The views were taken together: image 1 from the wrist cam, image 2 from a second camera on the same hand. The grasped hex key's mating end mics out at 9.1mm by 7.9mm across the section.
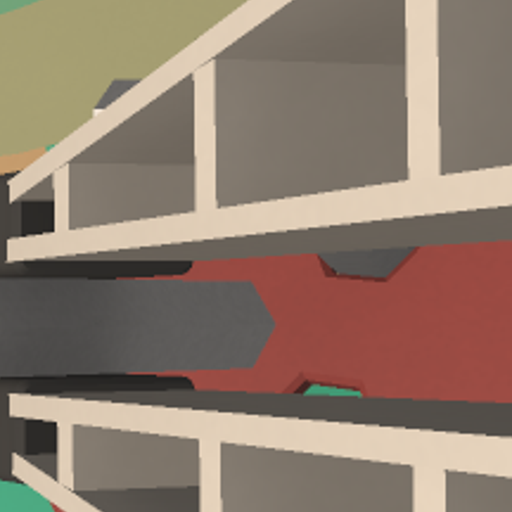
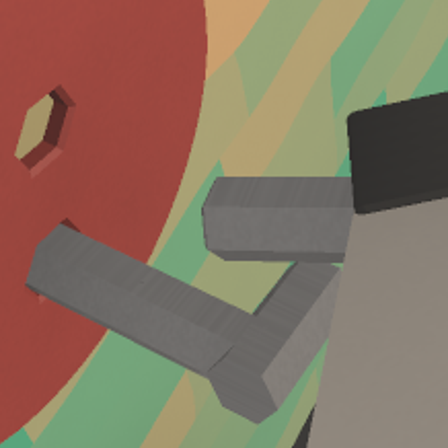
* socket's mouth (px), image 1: [320, 421]
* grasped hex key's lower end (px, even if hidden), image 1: [232, 324]
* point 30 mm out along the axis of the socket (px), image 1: [207, 341]
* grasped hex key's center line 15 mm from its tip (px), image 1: [124, 326]
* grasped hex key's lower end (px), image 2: [216, 218]
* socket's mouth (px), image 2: [46, 131]
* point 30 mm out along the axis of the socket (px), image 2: [281, 234]
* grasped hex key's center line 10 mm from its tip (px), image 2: [303, 219]
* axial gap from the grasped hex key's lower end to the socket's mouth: 21 mm
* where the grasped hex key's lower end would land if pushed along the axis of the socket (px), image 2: [58, 148]
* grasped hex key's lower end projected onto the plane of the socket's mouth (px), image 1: [308, 382]
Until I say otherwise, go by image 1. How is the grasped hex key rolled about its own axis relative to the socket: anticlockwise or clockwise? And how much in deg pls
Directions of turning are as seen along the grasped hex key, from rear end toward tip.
6 degrees anticlockwise
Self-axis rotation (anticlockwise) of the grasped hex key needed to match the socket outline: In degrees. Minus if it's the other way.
-6
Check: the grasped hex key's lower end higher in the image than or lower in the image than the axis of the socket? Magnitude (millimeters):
4 mm higher
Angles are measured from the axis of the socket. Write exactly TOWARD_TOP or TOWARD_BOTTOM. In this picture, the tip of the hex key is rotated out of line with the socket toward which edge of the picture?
TOWARD_TOP
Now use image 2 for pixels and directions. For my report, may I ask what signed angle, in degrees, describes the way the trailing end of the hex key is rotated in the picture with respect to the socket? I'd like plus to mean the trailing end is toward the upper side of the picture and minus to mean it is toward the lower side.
+21°
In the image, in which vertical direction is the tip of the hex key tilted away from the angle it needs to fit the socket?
Down
